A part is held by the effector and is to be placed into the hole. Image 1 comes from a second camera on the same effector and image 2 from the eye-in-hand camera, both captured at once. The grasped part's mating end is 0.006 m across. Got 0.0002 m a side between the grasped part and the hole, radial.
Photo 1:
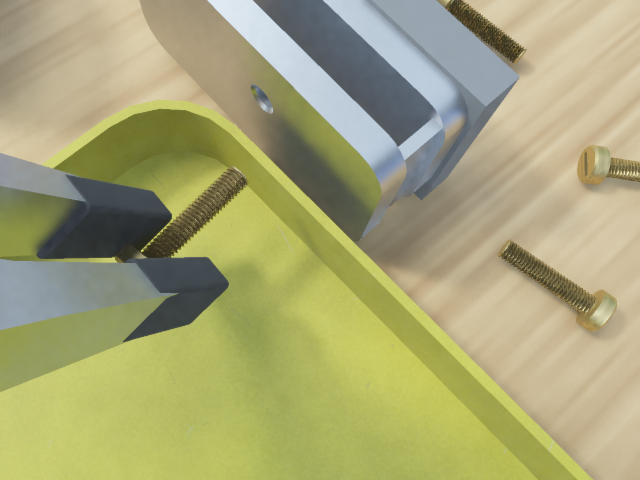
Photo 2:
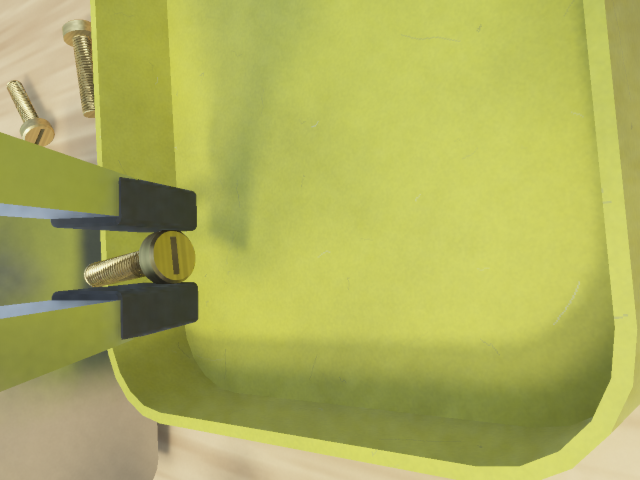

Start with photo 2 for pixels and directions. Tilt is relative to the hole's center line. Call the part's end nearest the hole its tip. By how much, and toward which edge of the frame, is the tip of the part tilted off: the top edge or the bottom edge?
5.9° toward the bottom edge
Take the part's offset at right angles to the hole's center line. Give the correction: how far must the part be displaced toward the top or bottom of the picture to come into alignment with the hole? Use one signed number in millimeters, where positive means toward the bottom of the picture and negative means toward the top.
+11 mm
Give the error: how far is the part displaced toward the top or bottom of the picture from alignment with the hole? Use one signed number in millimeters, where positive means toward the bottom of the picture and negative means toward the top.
-11 mm
